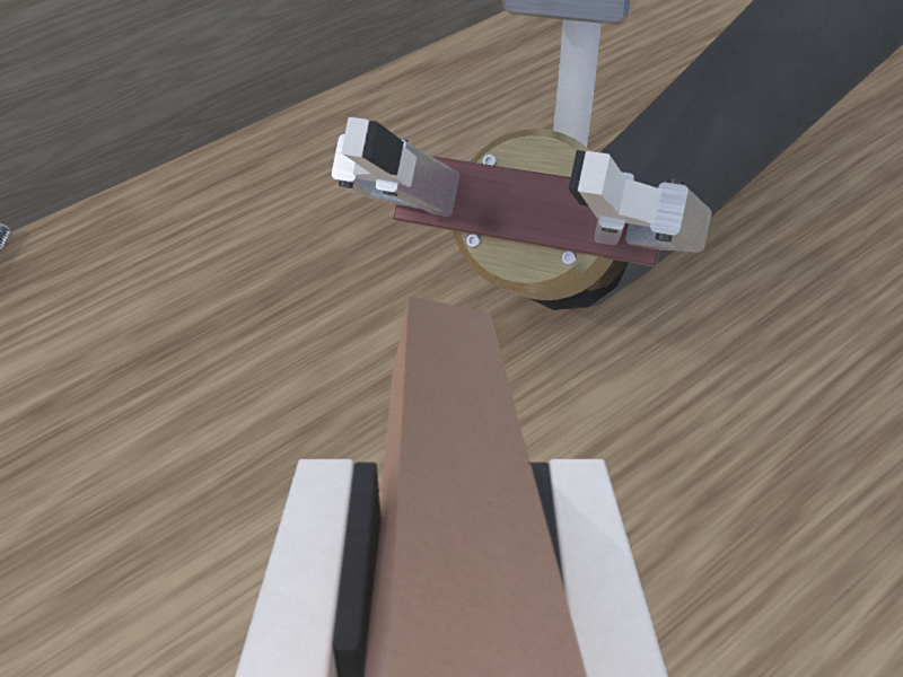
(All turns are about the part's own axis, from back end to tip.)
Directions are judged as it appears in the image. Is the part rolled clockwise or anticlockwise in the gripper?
Clockwise
